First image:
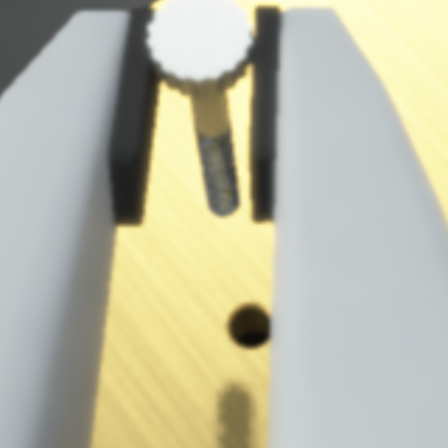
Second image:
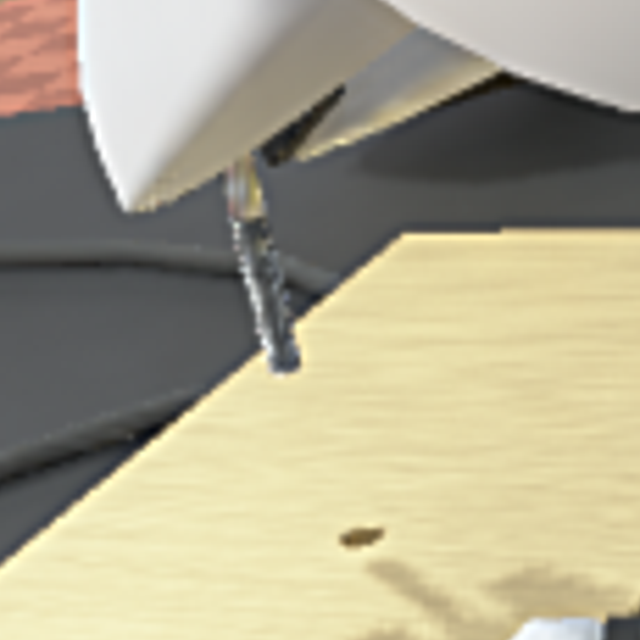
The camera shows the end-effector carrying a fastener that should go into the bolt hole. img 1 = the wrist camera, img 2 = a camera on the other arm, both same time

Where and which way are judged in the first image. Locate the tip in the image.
(223, 202)

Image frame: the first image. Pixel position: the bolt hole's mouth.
(251, 325)

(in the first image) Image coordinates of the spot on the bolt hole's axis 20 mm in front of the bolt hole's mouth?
(238, 227)

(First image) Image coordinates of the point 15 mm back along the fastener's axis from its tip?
(211, 114)

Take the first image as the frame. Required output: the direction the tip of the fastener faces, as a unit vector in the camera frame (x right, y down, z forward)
[0.04, 0.54, 0.84]

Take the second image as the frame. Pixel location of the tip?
(286, 370)

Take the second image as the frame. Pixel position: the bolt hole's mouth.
(362, 535)

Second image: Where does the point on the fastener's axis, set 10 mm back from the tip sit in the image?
(259, 260)

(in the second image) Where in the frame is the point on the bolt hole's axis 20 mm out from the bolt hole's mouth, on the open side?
(311, 323)

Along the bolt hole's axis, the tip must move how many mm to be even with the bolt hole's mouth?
15.0 mm

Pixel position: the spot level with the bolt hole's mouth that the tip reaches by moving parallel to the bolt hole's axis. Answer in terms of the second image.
(324, 525)

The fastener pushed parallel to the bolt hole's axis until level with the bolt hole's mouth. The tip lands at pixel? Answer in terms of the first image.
(233, 276)

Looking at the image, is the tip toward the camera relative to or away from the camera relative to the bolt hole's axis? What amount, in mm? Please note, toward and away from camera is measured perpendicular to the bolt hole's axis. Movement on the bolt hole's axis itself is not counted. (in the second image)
3.8 mm away

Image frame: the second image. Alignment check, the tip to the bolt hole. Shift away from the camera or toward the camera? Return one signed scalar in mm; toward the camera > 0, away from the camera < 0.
3.8

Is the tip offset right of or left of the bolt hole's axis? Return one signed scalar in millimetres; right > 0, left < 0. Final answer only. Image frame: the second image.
-2.9

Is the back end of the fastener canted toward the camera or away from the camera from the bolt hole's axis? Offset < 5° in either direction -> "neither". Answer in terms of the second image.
neither
